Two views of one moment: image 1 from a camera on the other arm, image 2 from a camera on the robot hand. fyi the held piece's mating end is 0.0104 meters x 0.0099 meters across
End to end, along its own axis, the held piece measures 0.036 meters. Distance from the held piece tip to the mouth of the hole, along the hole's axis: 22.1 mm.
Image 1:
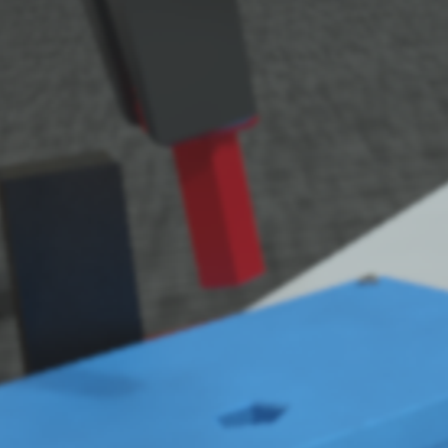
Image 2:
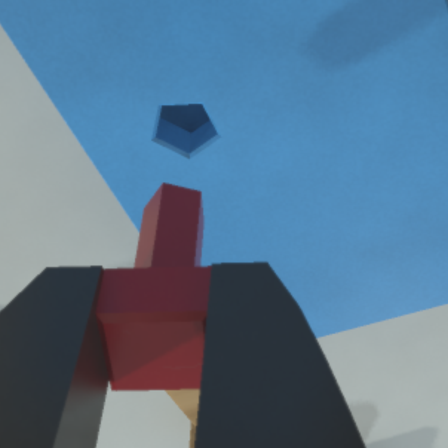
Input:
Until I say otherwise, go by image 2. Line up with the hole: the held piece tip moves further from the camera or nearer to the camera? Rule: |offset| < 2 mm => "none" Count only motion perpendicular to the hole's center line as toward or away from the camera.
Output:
none
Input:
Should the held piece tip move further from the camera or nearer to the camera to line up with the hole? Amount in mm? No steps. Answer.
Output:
further, 0.2 mm
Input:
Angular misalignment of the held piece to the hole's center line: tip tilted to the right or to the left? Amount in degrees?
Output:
right, 1 deg
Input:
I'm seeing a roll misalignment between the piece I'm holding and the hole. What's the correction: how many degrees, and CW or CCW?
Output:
20° CCW
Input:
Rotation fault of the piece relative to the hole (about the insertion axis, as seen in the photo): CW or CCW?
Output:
CW
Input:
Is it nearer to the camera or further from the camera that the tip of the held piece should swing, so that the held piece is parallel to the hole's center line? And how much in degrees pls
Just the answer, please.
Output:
nearer, 4 deg
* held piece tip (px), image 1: (231, 280)
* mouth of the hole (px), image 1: (249, 413)
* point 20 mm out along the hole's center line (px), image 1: (234, 293)
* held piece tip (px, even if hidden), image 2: (176, 205)
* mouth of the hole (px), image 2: (185, 129)
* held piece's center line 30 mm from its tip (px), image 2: (161, 329)
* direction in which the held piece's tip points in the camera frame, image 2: [-0.01, -0.64, 0.77]
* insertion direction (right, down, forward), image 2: [-0.01, -0.70, 0.72]
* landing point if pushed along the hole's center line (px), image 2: (184, 128)
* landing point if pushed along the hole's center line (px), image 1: (248, 414)
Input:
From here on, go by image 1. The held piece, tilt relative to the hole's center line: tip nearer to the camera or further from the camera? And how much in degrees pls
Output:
further, 1 deg
